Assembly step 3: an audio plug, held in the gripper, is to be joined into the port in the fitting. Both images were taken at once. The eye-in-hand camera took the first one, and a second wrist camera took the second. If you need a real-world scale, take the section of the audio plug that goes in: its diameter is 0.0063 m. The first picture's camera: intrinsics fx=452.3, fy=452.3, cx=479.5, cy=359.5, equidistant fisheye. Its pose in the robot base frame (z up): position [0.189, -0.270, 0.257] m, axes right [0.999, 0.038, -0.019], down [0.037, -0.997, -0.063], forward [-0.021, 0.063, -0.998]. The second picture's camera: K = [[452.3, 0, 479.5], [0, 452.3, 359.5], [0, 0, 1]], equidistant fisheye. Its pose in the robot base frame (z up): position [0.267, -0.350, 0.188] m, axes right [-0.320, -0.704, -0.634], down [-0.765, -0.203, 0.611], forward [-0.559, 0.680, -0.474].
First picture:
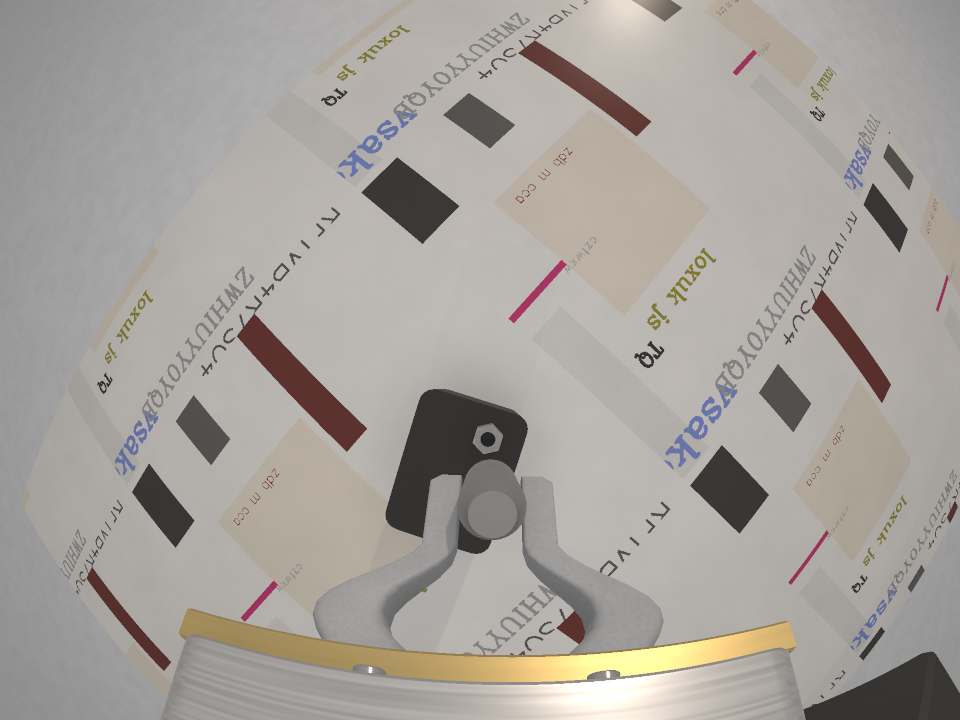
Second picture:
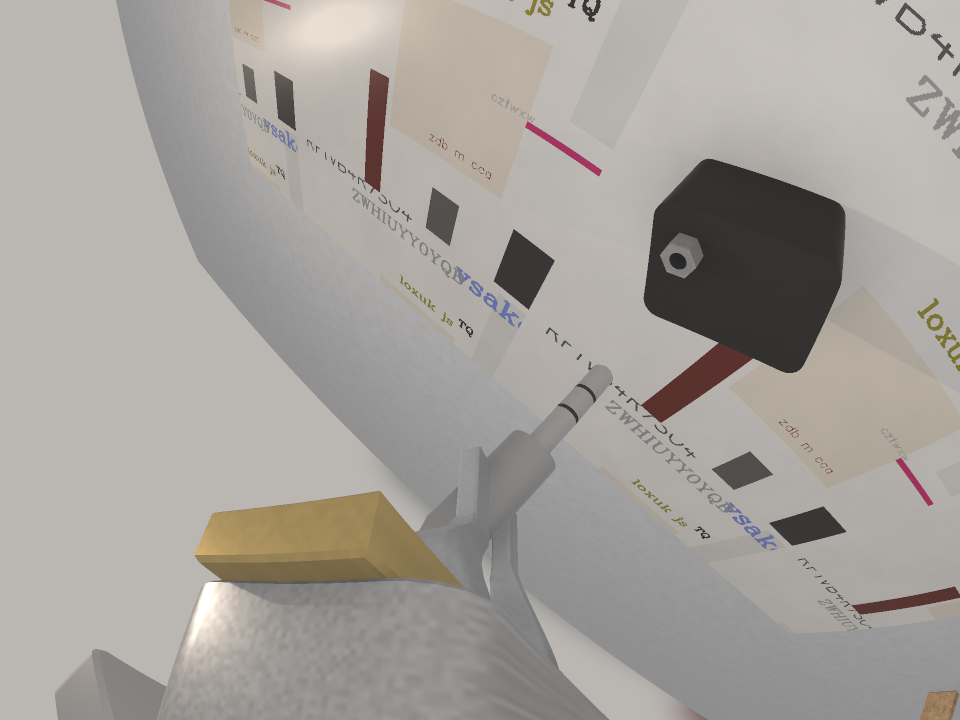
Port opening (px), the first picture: [487, 439]
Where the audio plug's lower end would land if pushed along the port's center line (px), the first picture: [489, 446]
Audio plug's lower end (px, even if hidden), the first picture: [489, 471]
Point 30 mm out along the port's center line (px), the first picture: [487, 448]

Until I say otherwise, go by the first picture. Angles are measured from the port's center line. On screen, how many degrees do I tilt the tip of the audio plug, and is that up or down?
4°, up

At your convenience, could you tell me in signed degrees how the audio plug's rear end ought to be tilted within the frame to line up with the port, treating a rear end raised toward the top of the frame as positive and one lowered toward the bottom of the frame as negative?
-4°
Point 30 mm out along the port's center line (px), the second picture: [644, 306]
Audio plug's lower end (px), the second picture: [604, 372]
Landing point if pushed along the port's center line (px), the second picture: [685, 260]
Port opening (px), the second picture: [677, 261]
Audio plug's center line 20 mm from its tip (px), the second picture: [559, 423]
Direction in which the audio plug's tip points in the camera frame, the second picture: [0.68, -0.59, 0.43]

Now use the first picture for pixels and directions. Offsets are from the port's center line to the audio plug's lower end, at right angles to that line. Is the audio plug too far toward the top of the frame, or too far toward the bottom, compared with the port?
Too far toward the bottom
